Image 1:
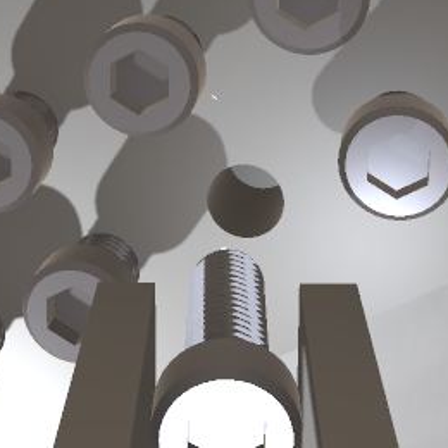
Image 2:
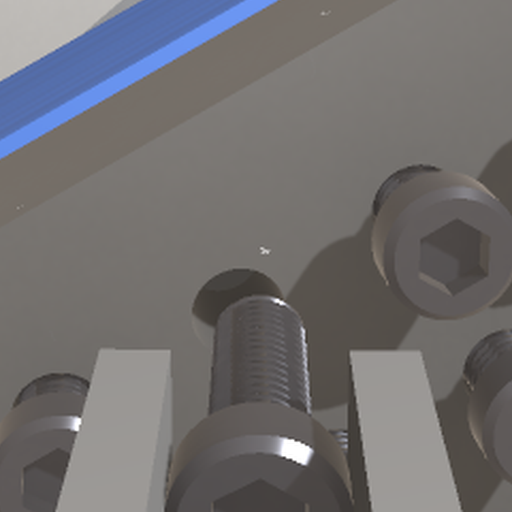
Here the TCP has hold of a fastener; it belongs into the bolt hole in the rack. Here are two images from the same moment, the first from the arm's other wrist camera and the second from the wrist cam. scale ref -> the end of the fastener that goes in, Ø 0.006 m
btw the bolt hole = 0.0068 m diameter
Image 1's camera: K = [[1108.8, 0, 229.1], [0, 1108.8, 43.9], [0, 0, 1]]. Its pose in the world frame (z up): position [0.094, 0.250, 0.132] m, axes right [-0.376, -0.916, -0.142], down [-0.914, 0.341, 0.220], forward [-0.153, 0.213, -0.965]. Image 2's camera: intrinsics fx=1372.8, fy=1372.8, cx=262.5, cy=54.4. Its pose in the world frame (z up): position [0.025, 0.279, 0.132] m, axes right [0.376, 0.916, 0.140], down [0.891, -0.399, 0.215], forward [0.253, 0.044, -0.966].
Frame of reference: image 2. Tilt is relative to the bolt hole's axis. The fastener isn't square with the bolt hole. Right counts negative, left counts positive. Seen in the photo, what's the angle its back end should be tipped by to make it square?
-8°
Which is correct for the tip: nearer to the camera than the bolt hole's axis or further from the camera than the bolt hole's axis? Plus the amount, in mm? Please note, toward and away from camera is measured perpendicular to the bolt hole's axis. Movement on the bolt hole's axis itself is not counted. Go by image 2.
Nearer, 3 mm
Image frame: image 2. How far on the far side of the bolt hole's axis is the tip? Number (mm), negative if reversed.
-3
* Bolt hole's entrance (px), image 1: (245, 201)
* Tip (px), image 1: (227, 282)
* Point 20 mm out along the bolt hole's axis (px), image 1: (208, 302)
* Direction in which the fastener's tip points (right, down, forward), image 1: [0.00, -0.22, 0.98]
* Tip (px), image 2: (260, 336)
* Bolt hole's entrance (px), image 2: (239, 313)
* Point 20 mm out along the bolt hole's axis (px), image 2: (281, 451)
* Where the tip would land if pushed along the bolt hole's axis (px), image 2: (240, 275)
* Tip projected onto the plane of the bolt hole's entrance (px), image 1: (244, 231)
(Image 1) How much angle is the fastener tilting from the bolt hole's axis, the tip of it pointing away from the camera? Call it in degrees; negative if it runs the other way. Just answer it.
3
